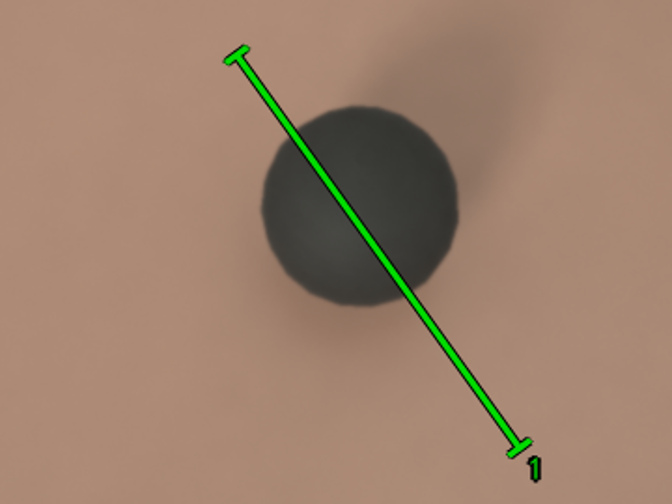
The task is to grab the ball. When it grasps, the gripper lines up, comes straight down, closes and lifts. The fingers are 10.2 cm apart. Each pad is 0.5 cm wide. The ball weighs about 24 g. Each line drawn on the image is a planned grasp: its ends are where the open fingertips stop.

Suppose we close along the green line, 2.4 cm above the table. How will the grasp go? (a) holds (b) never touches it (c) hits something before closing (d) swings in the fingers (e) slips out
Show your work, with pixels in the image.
Open fingertips: (236, 55) and (519, 448)
Way in: clear.
The fingers overlap it by 1.8 cm from their tips.
Width at the pads: 4.0 cm
Once gripped, the pads press on it about 10° from head-on.
Weight: about 24 g
Center of mass: (359, 204), 0.4 cm horizontally from the middle of where it's gripped
The pads can hold that.
Answer: a
